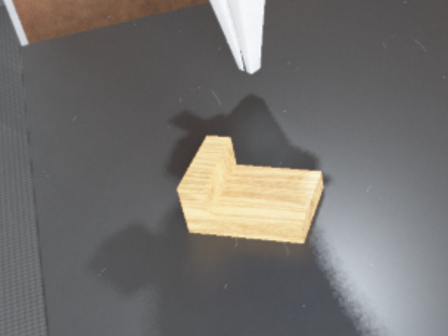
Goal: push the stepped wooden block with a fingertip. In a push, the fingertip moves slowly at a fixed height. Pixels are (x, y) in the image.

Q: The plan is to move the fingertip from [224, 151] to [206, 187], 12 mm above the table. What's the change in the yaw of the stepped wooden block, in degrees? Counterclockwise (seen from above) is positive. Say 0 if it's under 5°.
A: 31
